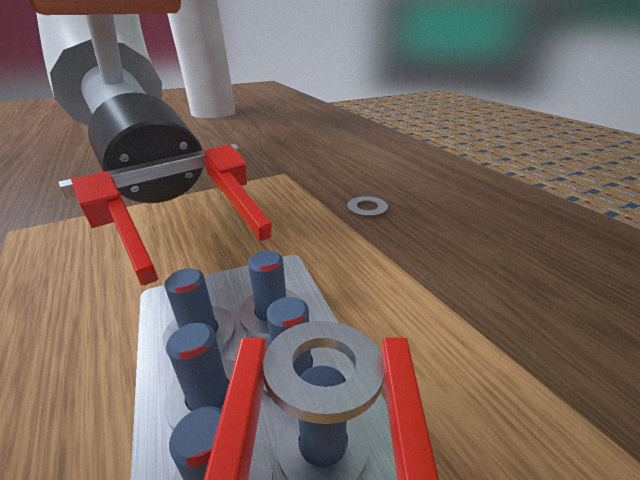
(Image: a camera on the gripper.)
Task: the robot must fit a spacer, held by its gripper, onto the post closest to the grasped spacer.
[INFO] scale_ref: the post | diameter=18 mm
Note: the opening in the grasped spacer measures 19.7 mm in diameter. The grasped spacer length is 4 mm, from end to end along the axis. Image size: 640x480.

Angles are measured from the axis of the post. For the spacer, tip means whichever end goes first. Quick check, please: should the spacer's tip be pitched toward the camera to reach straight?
No
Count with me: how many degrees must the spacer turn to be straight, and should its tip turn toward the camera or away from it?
7 degrees, away from the camera.
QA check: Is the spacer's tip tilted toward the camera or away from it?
The tip is tilted 7° toward the camera.
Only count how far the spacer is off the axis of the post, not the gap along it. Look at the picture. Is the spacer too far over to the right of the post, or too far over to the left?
right
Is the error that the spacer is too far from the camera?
No
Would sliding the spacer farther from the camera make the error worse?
No
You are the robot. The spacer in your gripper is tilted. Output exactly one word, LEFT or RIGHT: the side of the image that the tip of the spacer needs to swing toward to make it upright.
RIGHT
